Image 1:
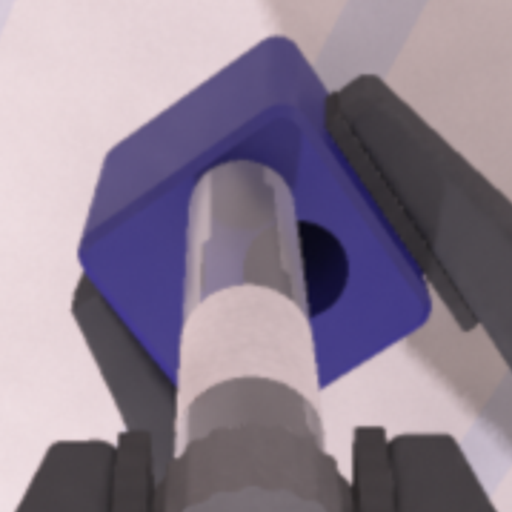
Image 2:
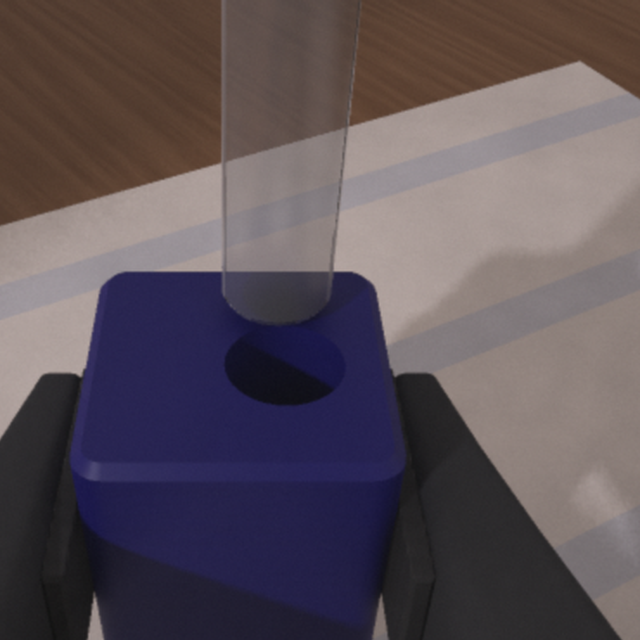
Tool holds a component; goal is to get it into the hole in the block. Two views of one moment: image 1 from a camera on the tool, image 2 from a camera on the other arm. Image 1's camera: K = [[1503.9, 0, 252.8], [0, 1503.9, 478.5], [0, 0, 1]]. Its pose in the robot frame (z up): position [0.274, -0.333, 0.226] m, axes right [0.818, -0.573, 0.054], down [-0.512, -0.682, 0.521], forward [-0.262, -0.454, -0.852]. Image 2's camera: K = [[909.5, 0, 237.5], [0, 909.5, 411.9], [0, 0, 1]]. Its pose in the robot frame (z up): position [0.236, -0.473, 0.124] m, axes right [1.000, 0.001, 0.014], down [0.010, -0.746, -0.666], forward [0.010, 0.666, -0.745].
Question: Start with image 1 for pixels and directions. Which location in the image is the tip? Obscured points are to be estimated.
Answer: [241, 209]

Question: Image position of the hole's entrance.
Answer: [295, 270]

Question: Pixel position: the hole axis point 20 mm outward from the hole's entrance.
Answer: [300, 334]

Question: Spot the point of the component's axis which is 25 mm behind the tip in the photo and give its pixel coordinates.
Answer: [244, 285]

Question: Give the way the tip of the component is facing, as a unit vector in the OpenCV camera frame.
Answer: [-0.02, -0.48, 0.88]

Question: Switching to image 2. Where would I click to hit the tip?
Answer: [276, 294]

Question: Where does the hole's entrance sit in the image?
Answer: [284, 363]

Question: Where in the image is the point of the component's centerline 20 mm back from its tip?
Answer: [284, 136]

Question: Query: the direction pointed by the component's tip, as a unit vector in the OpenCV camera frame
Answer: [-0.01, 0.71, 0.71]

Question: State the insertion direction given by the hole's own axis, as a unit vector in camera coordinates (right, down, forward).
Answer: [0.00, 0.72, 0.70]

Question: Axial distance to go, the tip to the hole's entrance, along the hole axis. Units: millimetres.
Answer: 1 mm

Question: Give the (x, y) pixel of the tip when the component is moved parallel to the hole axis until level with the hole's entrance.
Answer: [275, 303]

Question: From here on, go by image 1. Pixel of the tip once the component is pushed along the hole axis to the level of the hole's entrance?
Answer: [241, 205]

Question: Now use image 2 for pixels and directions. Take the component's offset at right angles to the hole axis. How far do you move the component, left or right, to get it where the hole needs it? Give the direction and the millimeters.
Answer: 1 mm right

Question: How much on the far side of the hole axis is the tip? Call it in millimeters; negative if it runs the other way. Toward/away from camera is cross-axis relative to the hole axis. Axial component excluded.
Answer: 11

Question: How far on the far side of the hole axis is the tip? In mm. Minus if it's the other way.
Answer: 11

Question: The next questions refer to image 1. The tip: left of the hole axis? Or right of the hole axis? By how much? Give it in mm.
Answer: 6 mm left

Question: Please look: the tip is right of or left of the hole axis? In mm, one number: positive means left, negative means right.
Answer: 6
